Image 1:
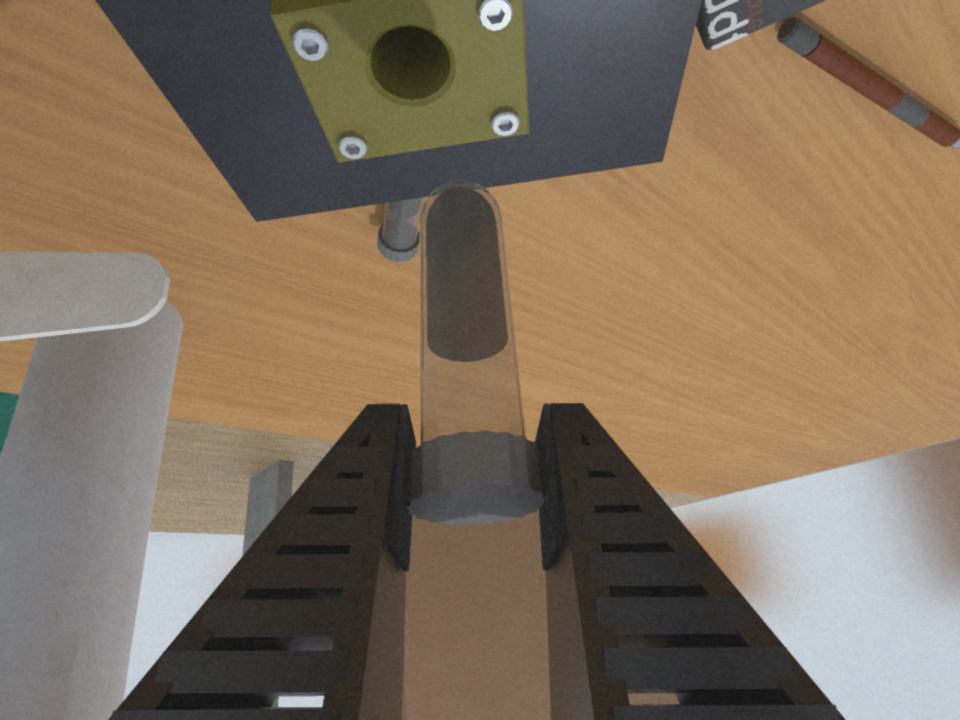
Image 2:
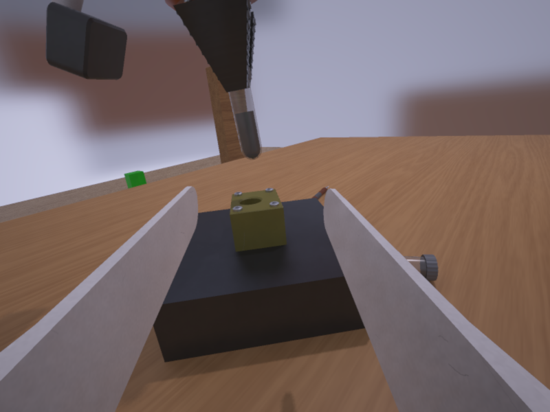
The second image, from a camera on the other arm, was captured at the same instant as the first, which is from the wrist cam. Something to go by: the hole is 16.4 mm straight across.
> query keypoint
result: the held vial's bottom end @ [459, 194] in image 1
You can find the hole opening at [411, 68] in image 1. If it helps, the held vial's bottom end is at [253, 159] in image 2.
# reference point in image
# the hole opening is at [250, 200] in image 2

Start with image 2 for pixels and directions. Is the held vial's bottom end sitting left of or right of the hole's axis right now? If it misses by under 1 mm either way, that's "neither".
Right
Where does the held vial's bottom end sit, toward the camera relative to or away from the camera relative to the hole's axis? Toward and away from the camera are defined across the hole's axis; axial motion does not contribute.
Away
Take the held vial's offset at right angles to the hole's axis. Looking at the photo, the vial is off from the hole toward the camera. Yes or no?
No
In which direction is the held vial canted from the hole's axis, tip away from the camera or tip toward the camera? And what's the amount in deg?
1 degree away
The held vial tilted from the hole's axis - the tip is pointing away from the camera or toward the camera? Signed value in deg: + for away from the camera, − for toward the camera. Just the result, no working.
1
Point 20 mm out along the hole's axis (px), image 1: [414, 138]
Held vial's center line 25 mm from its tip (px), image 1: [465, 299]
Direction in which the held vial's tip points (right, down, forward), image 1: [-0.06, -0.86, 0.51]
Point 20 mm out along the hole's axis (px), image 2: [246, 174]
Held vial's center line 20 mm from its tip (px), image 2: [248, 131]
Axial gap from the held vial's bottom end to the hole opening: 29.5 mm
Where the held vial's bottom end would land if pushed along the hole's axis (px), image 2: [258, 196]
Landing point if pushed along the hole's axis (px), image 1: [450, 90]
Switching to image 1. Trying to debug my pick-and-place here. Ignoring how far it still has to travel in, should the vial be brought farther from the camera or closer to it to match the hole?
Closer
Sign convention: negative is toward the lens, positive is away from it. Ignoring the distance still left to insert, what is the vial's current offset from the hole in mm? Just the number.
5.5
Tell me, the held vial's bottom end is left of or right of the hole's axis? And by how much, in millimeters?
7.9 mm right
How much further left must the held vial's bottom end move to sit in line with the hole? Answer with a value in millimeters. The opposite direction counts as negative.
7.9
